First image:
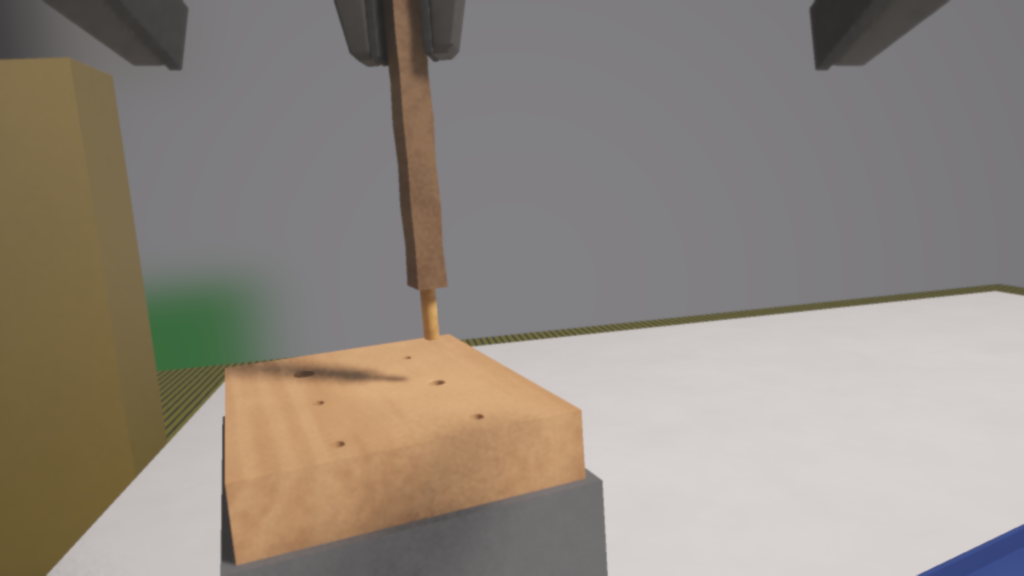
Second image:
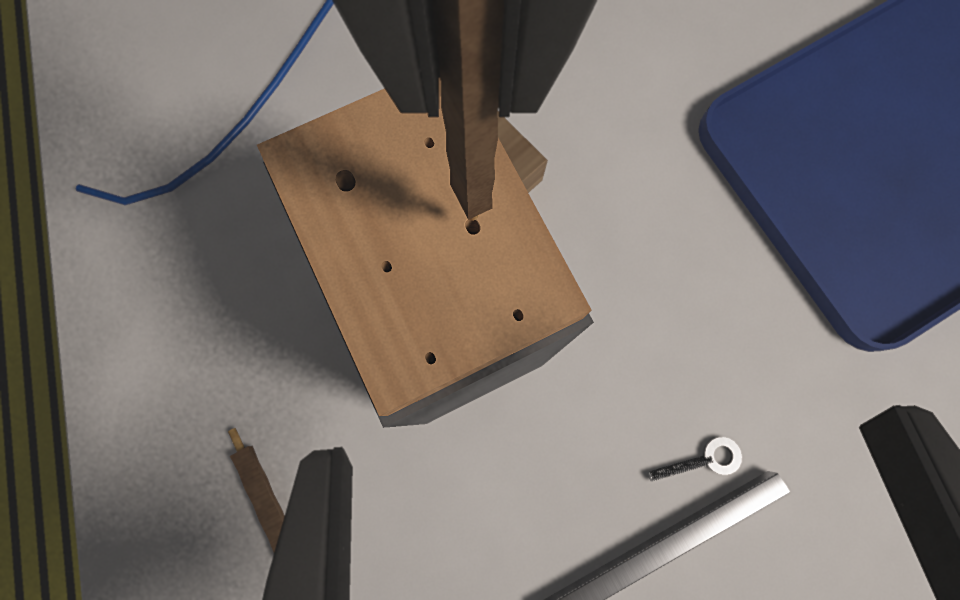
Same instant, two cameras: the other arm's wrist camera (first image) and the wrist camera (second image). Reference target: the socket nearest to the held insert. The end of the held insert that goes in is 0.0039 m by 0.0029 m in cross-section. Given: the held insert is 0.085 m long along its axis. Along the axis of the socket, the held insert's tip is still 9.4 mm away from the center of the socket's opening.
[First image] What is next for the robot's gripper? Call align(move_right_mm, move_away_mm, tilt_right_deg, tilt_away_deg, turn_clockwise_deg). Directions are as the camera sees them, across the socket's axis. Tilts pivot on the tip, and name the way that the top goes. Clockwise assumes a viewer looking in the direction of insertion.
align(0.1, -0.1, 0, 0, 0)

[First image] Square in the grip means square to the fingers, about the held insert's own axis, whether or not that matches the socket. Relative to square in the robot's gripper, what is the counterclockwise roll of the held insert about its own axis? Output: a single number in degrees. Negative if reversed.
26

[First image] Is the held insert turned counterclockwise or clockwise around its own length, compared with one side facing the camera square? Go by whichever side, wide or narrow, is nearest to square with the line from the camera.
Counterclockwise
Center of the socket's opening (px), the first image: (435, 382)
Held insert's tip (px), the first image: (431, 338)
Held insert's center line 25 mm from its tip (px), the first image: (421, 217)
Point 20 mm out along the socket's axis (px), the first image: (427, 288)
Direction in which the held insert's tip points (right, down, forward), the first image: [0.07, 0.99, 0.15]
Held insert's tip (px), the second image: (471, 213)
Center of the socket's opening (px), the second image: (472, 226)
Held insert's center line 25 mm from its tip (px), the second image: (470, 170)
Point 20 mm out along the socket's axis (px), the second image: (471, 197)
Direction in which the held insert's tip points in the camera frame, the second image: [-0.01, 0.19, 0.98]
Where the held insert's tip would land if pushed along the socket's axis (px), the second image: (472, 225)
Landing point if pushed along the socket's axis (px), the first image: (435, 382)
